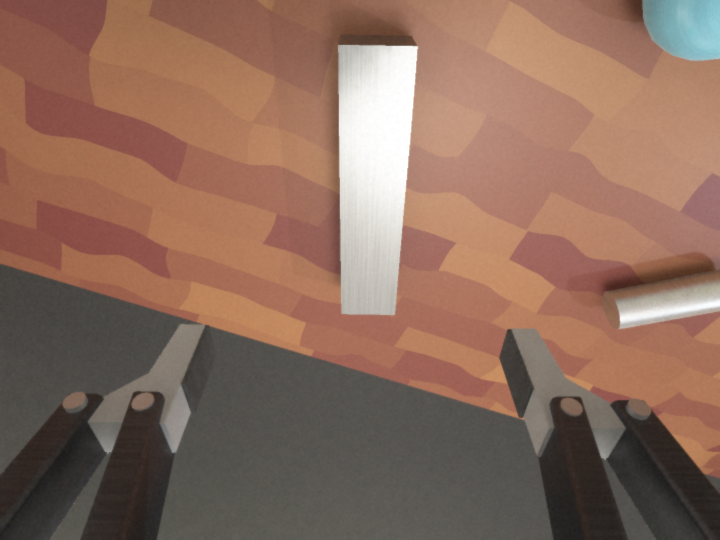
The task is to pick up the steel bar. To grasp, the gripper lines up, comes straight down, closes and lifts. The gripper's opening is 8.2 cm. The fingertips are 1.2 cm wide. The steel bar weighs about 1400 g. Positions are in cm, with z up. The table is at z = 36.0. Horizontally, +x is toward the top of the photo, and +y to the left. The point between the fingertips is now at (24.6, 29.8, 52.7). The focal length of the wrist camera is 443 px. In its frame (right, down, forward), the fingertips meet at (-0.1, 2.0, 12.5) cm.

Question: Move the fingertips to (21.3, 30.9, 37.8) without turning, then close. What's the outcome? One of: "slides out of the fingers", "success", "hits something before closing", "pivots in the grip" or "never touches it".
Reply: success

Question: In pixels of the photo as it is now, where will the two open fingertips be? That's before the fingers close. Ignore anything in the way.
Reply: (272, 199) and (409, 201)

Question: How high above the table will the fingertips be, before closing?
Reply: 1.8 cm
